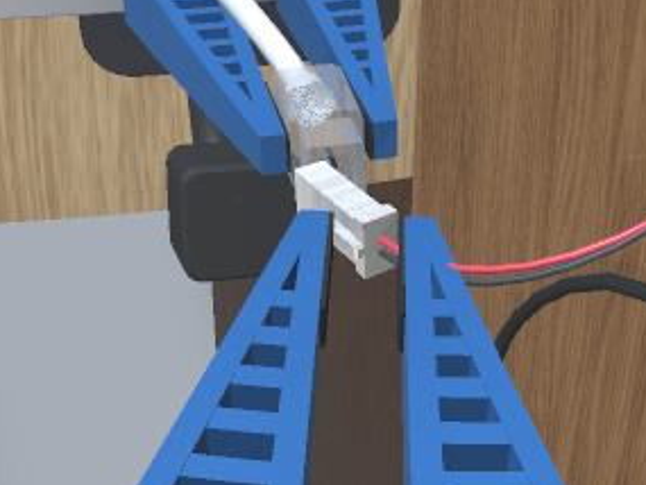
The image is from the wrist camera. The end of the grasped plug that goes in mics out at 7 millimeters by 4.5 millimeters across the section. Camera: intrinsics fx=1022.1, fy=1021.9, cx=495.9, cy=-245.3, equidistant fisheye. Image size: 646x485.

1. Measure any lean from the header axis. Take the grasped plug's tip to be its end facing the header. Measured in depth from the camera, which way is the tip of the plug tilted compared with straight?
Toward the camera

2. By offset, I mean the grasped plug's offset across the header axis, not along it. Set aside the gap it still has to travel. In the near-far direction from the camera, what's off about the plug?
It's too near the camera.

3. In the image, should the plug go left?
No

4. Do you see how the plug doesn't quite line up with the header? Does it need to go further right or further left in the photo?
It needs to go further right.

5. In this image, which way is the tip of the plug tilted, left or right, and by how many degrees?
Left, 21 degrees

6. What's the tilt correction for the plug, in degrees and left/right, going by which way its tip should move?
21° right

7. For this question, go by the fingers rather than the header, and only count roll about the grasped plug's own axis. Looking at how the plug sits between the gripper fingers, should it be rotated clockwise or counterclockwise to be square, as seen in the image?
Clockwise

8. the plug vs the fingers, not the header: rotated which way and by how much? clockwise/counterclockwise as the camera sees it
counterclockwise, 5°

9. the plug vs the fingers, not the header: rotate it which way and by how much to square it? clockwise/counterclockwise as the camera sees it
clockwise, 5°
